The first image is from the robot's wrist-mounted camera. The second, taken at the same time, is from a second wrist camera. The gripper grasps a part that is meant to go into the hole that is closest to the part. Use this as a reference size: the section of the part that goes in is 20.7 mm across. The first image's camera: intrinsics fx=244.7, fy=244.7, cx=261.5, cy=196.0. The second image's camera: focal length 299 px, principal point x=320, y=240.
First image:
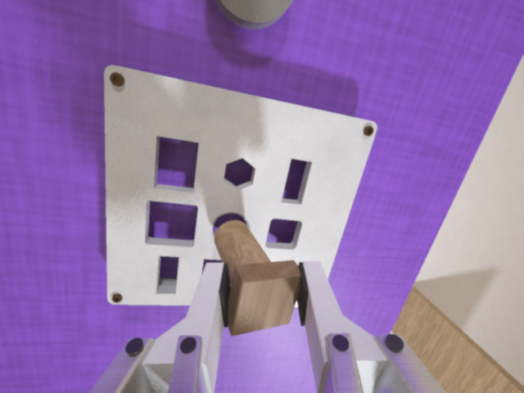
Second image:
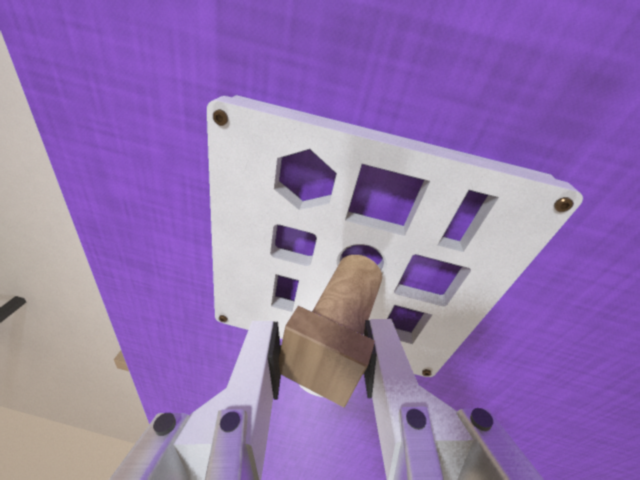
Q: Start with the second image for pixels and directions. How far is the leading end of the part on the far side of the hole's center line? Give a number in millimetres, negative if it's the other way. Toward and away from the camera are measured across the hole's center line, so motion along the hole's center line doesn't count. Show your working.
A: The second image: tip at x=360, y=271, hole at x=361, y=263
The first image: tip at x=231, y=234, hole at x=230, y=230
Let g be the gap along the axis, d the offset away from the second image's camera, and s the offset to the right in the second image
s ≈ 0.0 mm
In the second image it looks 3.6 mm out along the axis: 0.65 g + 0.76 d = 3.6
In the first image it looks 2.7 mm out along the axis: 0.47 g - 0.88 d - 0.04 s = 2.7
Solving: g = 5.6 mm, d = -0.1 mm
Answer: -0.1
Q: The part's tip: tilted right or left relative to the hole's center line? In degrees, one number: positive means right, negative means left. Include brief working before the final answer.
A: Tip at x=360, y=271
50 mm back along its center line: x=320, y=361
If it were straight, that would be at x=351, y=375
The difference has a component of 32.5 px left
At about 3.09 px/mm, that's 32.5 / 3.09 = 10.5 mm
Its tail end leans asin(10.5 / 50) = 12° that way, so its tip points right
Answer: 12
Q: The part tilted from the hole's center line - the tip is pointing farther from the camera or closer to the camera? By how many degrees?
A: Farther, 4°
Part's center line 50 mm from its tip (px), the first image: x=265, y=299
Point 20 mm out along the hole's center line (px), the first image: x=232, y=248
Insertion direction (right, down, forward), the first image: [-0.18, -0.35, 0.92]
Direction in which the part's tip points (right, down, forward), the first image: [-0.38, -0.38, 0.84]
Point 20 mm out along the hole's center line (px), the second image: x=358, y=294
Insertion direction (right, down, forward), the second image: [0.17, -0.59, 0.79]
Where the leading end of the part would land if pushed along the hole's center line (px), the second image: x=361, y=263
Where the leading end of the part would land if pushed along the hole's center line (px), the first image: x=230, y=230
